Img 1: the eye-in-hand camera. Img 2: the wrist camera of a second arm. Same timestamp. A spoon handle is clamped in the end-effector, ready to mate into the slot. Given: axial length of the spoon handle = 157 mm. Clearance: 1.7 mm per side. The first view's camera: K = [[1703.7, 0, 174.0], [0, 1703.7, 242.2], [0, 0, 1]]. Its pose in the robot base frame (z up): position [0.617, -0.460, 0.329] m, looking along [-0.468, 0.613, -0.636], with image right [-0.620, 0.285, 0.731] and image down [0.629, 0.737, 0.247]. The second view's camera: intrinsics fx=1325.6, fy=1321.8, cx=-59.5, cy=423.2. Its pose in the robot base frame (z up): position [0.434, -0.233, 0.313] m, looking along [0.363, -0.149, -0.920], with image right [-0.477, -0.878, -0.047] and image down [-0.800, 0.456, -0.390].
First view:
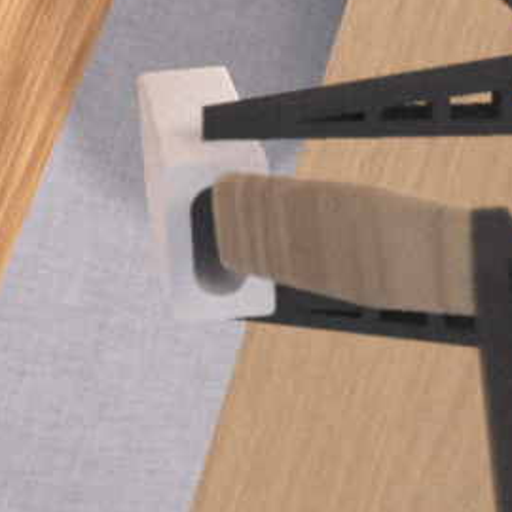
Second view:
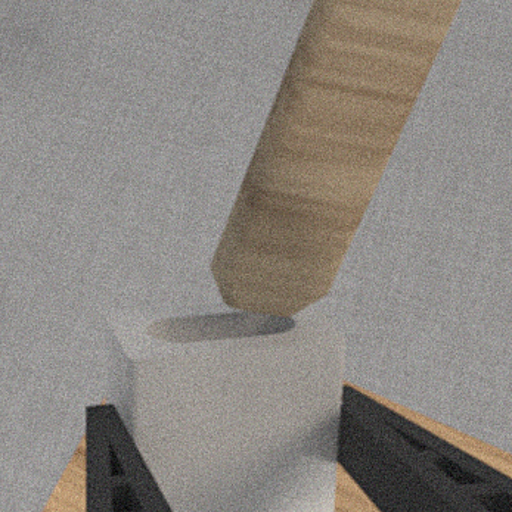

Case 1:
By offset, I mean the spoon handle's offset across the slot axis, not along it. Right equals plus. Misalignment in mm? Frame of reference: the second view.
4.4 mm
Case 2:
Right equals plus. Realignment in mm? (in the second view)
-4.4 mm
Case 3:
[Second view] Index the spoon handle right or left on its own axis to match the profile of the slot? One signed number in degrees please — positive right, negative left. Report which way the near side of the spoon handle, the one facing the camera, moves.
0
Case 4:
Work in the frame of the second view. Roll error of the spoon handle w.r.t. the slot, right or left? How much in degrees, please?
0°
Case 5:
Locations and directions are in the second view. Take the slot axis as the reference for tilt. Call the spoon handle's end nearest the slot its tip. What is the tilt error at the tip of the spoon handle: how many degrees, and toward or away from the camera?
8° away from the camera
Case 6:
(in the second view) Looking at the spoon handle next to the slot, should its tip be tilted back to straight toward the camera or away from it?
Its tip should be tilted back toward the camera.
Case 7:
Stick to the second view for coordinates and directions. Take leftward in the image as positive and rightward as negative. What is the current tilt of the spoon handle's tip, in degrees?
18°
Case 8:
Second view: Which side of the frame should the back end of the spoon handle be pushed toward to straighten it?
Left
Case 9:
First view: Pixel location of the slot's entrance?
[219, 241]
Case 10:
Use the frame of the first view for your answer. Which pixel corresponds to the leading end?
[224, 219]
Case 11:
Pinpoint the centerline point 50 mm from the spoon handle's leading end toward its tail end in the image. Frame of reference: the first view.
[347, 240]
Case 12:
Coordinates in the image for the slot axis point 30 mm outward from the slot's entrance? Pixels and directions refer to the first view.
[243, 315]
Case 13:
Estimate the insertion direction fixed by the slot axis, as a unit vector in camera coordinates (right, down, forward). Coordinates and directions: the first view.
[-0.09, -0.35, 0.93]
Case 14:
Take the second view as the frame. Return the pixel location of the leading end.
[257, 306]
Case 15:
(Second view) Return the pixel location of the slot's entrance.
[220, 326]
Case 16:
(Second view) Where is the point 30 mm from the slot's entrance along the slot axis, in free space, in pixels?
[226, 83]
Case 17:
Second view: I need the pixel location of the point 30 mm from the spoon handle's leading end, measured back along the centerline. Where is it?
[353, 80]
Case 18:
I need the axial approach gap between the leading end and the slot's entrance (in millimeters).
2.5 mm
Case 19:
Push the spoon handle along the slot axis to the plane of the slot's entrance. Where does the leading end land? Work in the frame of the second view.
[257, 325]
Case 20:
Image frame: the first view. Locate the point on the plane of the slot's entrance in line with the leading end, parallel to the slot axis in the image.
[222, 214]
